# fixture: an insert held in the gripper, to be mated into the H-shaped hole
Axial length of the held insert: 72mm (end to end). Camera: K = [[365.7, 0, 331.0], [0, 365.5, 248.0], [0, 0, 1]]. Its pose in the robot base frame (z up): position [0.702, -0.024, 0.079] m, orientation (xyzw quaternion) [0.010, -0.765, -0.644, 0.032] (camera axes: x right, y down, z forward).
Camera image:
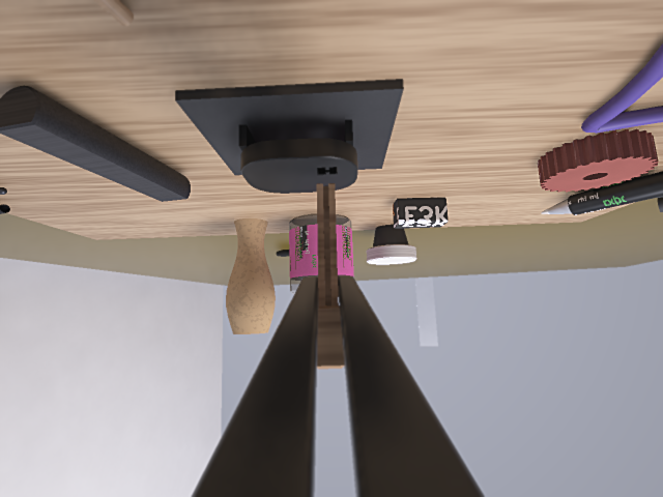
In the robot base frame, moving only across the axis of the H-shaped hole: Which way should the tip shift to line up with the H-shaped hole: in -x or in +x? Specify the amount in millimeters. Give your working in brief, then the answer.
Move right ≈ 0.8 mm, along [-1.00, -0.06, 0.00]
Move away from the camera ≈ 0.0 mm, along [-0.06, 1.00, 0.00]
x: 0.8 × -1.0 + 0.0 × -0.06 = -0.8 mm
=> 0.8 mm -x
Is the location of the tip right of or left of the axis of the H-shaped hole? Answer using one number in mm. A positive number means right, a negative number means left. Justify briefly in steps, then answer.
Tip at [325, 186], H-shaped hole at [327, 171]
Gap along the axis ≈ 6.8 mm
Pushed straight in, it lands at [325, 171]
Its miss has a component of 2.0 px left
Scale that way ≈ 2.38 px/mm
Offset = 2.0 / 2.38 = 0.8 mm
=> -0.8
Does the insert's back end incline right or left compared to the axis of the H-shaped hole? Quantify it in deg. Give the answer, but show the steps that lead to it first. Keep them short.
Tip at [325, 186]
50 mm back along its center line: [328, 307]
If it were straight, that would be at [330, 308]
The difference has a component of 1.3 px left
At about 2.58 px/mm, that's 1.3 / 2.58 = 0.5 mm
Its back end leans asin(0.5 / 50) = 1° that way, so its tip points right
=> 1° left
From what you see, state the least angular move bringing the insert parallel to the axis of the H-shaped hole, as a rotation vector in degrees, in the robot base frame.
[-5, -1, 0]
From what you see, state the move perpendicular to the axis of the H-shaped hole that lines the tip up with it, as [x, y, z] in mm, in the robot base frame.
[-0.8, 0.0, 0.0]
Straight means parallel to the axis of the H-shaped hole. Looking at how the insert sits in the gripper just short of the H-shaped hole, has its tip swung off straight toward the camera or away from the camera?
Its tip has swung 5° away from the camera.
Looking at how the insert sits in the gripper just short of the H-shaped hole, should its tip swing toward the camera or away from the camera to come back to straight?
Its tip should swing 5° toward the camera.
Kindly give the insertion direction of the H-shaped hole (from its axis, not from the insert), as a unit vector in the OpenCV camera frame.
[-0.04, -0.98, 0.17]
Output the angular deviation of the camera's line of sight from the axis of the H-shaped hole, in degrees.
68
